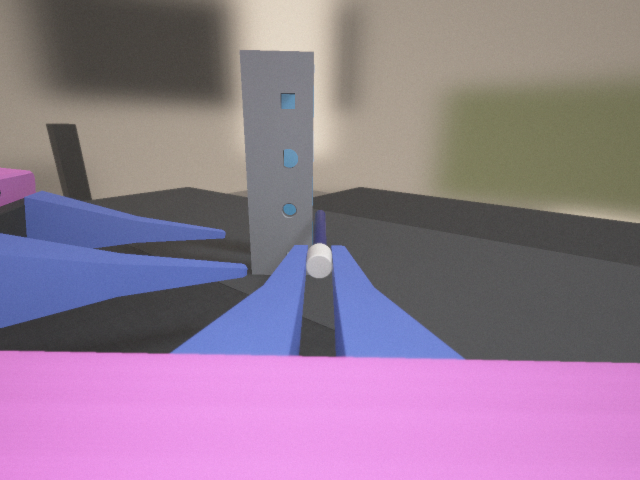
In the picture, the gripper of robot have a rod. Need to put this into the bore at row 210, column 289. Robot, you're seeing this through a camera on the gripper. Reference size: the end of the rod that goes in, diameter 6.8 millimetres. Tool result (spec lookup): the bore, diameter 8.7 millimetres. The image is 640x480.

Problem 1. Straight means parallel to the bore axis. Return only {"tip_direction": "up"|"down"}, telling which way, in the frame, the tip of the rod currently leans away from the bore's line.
{"tip_direction": "up"}
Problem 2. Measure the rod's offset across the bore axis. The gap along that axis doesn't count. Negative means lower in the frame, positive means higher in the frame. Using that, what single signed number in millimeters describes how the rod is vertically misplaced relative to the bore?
-2.7 mm
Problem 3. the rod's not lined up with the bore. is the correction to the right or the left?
to the left
